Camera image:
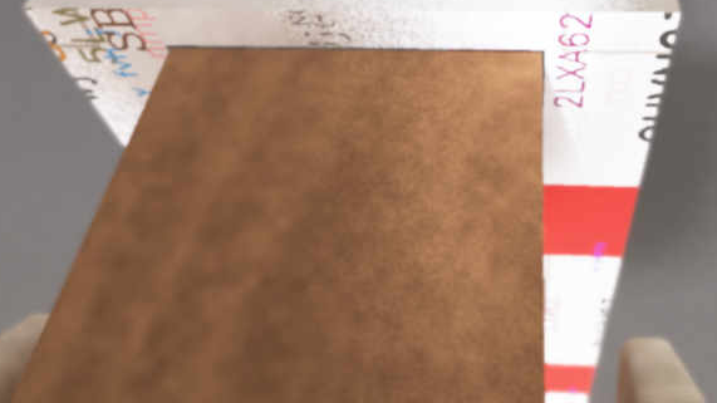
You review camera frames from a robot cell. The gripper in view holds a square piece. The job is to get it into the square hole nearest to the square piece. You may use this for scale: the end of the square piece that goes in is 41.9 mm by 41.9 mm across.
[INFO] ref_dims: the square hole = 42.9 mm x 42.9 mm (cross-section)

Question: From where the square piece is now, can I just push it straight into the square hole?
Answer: Yes. It's lined up and straight, so guide it straight in.
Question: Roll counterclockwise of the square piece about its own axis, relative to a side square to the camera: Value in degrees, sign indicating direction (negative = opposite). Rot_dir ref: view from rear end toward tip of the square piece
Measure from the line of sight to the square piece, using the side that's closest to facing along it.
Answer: 13
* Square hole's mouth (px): (379, 153)
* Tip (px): (379, 153)
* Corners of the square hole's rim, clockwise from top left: (164, 45), (545, 49), (537, 233), (265, 225)
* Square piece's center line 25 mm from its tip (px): (347, 347)
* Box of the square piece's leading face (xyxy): [170, 48, 541, 231]
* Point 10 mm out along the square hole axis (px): (368, 222)
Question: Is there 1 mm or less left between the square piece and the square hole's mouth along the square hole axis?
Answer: Yes
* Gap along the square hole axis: 0.2 mm
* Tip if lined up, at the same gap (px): (379, 154)
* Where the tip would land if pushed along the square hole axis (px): (380, 152)
